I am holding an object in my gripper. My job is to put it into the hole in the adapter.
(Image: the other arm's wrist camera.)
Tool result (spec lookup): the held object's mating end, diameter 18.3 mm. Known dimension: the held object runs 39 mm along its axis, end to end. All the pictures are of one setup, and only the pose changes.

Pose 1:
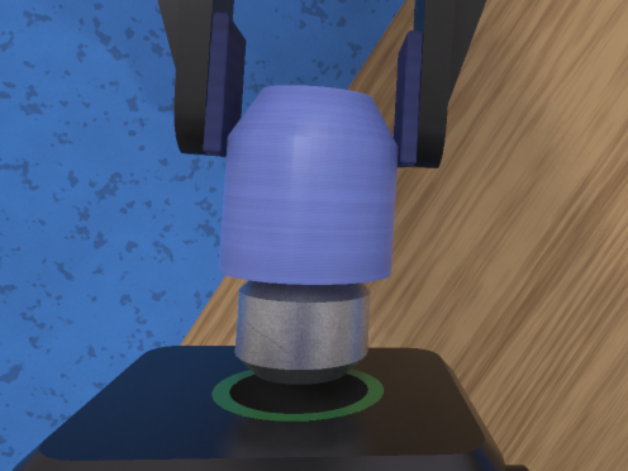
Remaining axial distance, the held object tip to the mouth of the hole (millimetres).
2.7 mm

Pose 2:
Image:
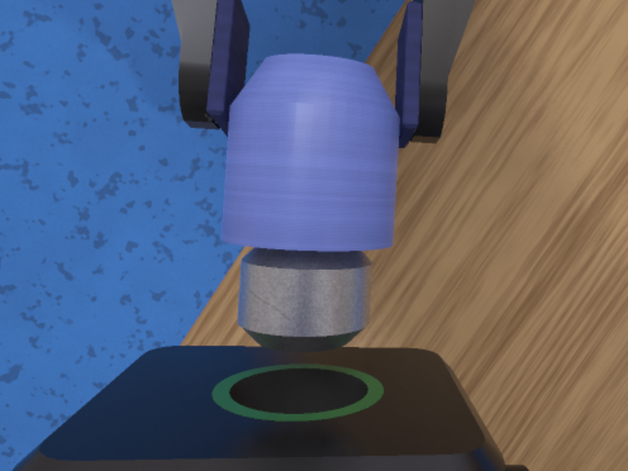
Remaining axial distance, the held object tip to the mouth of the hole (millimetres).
6.9 mm

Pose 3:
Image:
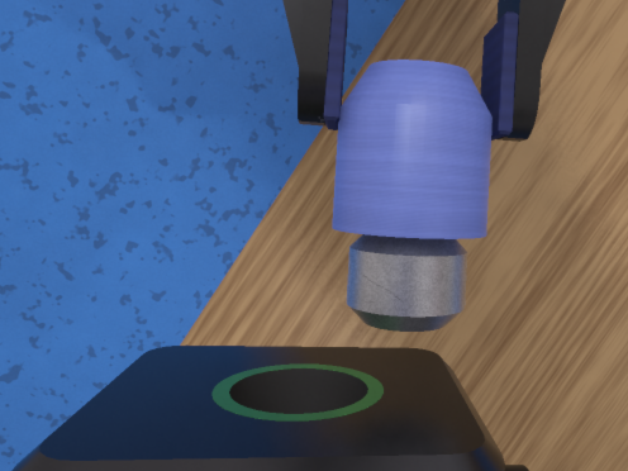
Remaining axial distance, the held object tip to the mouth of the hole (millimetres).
8.5 mm

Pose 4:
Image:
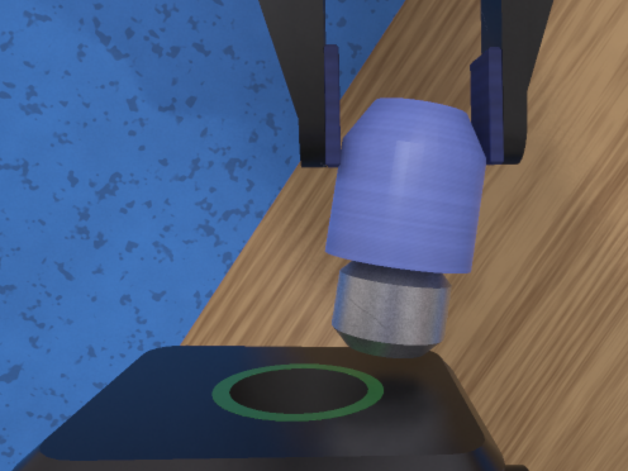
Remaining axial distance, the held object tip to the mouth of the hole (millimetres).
3.3 mm

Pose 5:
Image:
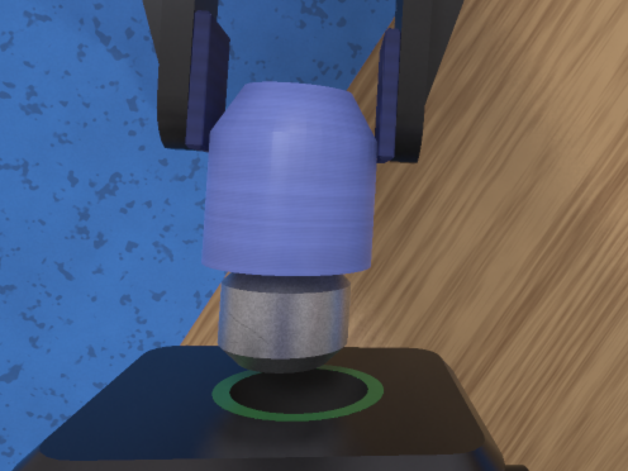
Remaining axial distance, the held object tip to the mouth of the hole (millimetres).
3.4 mm

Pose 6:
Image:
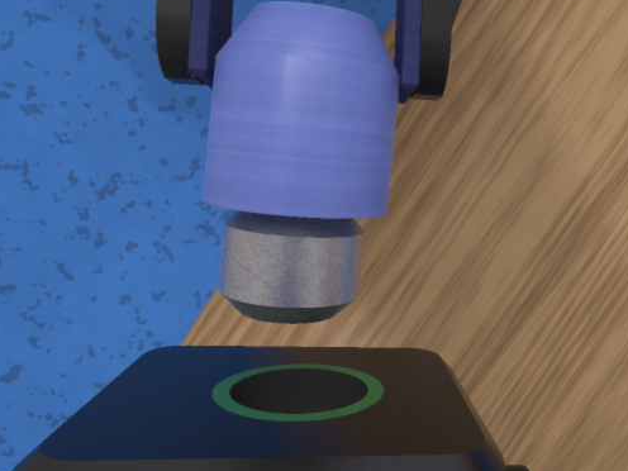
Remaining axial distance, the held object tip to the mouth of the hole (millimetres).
12.1 mm

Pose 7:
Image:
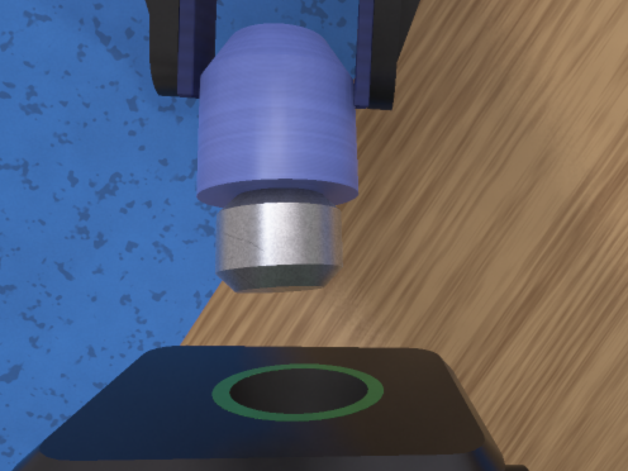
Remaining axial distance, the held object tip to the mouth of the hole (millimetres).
13.2 mm

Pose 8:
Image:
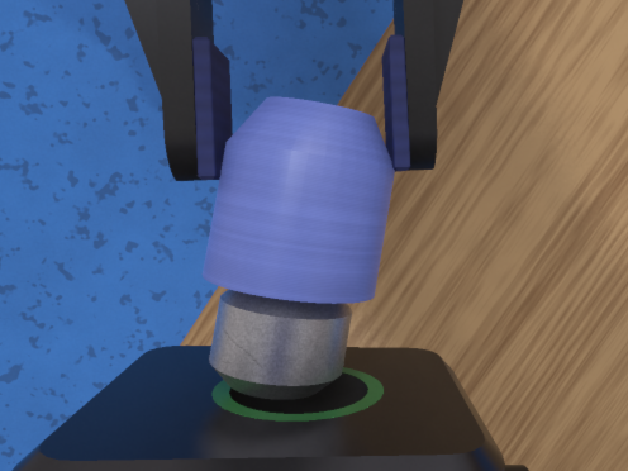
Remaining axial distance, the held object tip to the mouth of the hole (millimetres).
0.8 mm
